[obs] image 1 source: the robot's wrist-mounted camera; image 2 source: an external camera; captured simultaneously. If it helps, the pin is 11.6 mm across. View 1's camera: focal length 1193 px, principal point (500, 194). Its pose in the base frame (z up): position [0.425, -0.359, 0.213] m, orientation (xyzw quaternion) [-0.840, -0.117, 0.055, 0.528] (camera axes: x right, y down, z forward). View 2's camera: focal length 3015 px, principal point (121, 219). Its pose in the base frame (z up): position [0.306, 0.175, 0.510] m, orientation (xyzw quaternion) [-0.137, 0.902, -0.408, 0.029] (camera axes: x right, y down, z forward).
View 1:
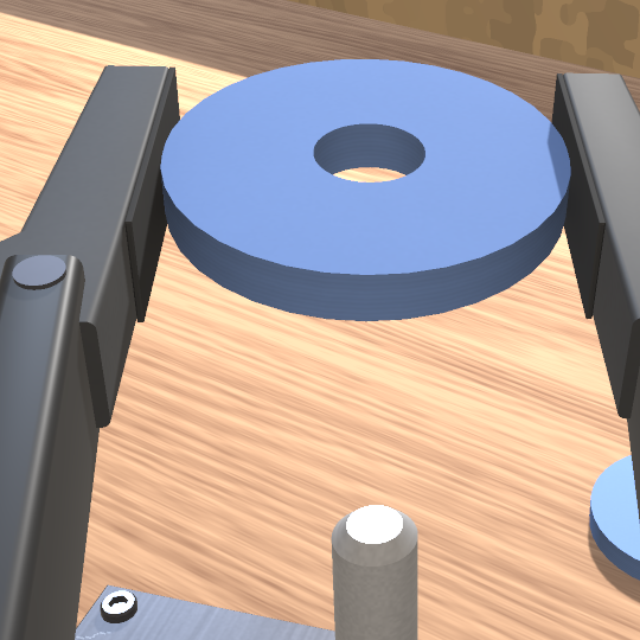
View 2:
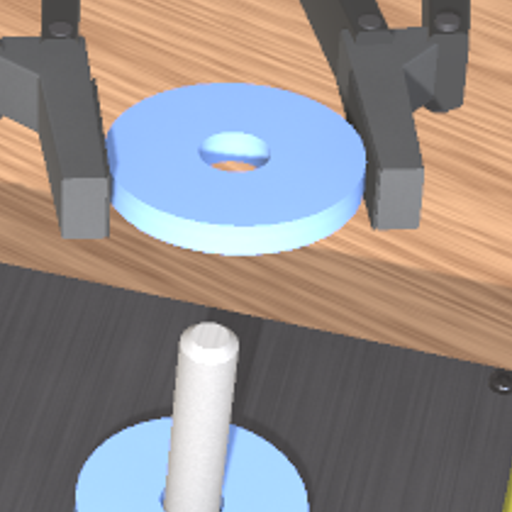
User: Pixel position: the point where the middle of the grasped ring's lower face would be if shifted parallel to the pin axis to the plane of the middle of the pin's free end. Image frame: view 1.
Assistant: (374, 493)
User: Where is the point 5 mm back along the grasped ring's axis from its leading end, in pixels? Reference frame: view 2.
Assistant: (234, 158)
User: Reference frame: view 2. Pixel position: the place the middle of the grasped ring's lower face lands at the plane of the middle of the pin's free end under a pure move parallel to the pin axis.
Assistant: (213, 358)
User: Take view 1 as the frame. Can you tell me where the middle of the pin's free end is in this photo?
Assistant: (374, 524)
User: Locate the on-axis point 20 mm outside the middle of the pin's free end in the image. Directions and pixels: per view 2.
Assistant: (218, 260)
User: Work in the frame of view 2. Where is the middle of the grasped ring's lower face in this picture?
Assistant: (233, 181)
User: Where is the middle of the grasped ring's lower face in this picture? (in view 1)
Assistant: (369, 196)
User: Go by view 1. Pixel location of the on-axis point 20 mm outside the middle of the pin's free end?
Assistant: (372, 400)
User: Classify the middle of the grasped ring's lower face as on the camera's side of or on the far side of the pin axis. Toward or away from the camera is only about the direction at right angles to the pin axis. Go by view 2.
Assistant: camera's side
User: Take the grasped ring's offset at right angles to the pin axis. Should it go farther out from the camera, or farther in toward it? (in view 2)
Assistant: Farther out from the camera, 6 mm.
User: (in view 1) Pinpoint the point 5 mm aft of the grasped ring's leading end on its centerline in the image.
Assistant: (369, 161)
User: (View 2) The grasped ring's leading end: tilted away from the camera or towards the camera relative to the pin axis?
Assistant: towards
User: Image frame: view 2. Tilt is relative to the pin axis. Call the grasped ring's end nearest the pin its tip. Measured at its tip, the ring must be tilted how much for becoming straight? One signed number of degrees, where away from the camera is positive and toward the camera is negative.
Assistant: +7°
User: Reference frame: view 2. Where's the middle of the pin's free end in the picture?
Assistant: (210, 336)
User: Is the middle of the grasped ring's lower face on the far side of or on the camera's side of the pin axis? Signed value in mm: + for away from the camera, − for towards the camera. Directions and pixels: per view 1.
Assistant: 6
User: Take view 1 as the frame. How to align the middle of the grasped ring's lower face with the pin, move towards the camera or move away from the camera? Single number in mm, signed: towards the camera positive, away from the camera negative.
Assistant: 6
